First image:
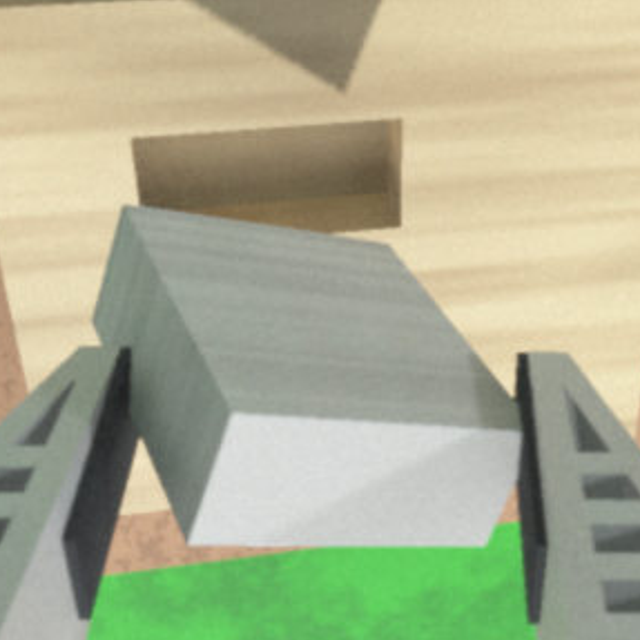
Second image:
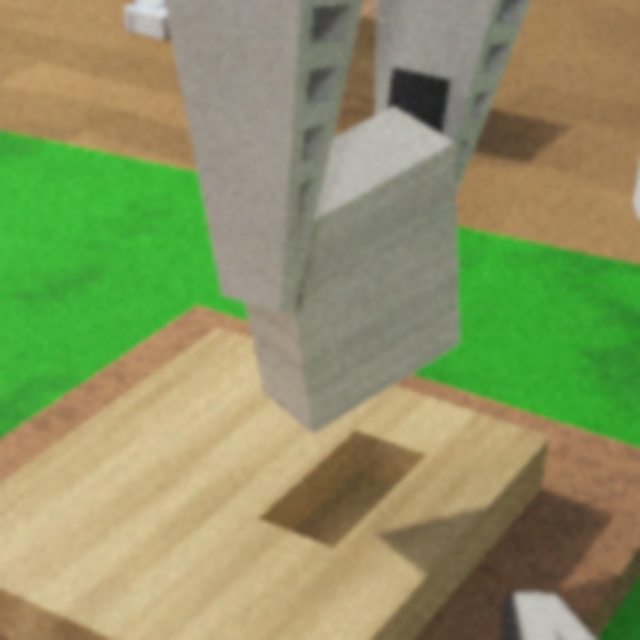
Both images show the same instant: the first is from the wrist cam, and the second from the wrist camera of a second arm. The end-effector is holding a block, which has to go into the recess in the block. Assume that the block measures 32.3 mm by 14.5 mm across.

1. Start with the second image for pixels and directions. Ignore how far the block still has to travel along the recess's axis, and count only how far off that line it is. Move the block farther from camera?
No

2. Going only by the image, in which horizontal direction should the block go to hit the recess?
Leftward

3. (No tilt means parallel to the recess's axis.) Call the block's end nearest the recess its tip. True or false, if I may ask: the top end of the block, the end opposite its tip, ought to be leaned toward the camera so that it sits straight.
False

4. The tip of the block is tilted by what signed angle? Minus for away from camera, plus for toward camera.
-11°

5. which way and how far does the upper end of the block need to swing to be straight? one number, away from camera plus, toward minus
+11°

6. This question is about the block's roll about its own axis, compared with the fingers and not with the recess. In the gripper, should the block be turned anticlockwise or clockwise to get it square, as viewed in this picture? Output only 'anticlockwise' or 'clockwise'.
anticlockwise

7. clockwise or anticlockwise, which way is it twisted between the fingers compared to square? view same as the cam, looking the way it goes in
clockwise

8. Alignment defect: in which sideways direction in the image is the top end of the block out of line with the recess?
Left

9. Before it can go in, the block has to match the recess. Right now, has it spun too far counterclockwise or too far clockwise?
clockwise

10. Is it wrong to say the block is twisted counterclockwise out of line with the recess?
Yes

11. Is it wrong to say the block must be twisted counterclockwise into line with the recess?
No
